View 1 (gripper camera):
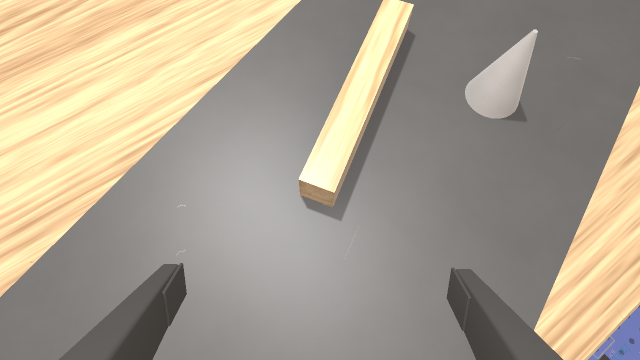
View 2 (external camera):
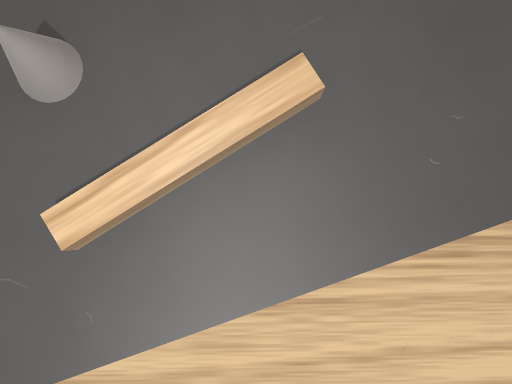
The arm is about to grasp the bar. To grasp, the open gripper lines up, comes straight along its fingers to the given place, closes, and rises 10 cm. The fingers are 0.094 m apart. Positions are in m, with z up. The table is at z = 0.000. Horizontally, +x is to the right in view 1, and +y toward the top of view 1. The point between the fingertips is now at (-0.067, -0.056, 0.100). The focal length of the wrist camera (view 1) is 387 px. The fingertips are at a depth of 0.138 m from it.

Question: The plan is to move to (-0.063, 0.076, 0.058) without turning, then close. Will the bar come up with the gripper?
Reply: No.
